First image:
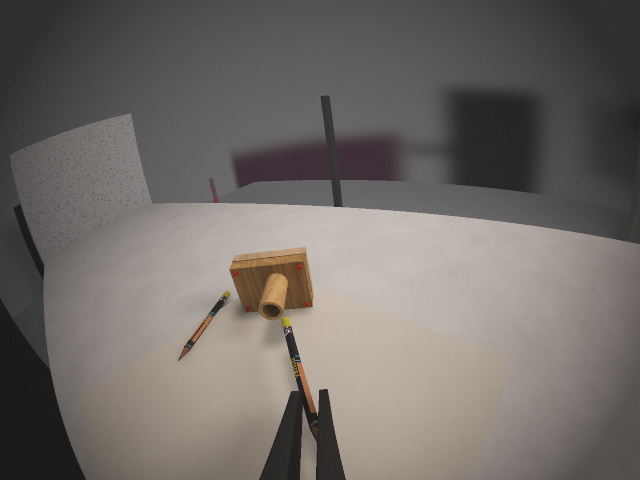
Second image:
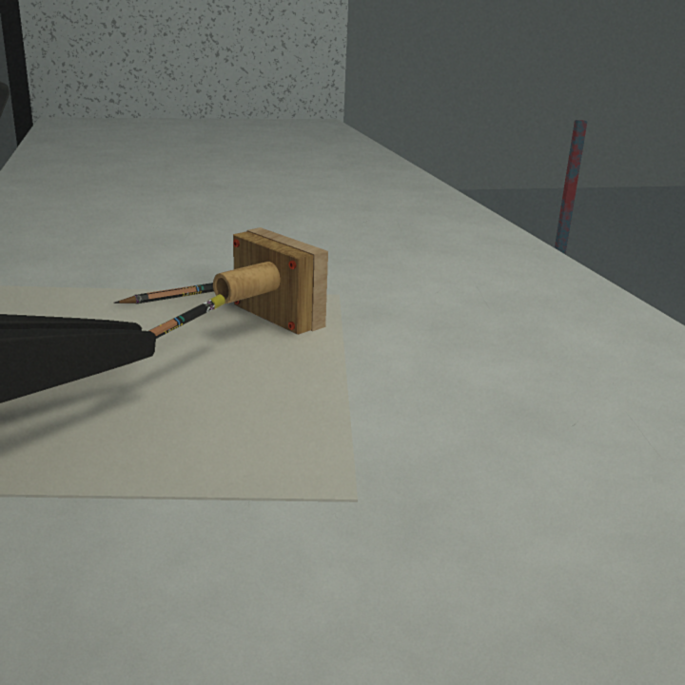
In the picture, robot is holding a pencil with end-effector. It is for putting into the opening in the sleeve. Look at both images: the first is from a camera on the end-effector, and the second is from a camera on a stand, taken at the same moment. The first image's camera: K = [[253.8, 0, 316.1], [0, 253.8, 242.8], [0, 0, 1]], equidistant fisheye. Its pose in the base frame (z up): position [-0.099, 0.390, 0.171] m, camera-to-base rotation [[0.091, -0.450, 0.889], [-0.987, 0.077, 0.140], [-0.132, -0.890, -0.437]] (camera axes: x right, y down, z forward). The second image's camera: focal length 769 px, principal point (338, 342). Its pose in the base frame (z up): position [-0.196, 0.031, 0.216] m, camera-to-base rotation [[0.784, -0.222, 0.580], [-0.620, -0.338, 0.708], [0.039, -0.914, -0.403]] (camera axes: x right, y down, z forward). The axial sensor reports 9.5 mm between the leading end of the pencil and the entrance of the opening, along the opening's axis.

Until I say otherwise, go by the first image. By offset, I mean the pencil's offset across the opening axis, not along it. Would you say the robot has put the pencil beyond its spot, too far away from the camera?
No

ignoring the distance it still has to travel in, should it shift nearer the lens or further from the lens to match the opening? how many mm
further from the lens, 2.9 mm

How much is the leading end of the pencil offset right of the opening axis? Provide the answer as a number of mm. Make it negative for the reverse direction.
+12.8

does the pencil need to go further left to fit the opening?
yes

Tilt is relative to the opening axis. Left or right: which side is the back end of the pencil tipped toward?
Right
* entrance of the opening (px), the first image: (270, 311)
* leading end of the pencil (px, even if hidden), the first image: (285, 319)
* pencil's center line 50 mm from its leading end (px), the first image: (298, 369)
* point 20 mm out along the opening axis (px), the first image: (267, 328)
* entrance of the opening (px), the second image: (221, 288)
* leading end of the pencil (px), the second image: (221, 299)
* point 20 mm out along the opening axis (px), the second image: (197, 294)
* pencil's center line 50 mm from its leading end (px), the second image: (169, 326)
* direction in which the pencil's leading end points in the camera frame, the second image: [0.52, -0.37, 0.77]
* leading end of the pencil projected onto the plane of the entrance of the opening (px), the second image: (233, 296)
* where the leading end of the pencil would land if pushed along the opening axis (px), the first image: (286, 311)

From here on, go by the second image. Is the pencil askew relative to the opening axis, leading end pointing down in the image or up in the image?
up
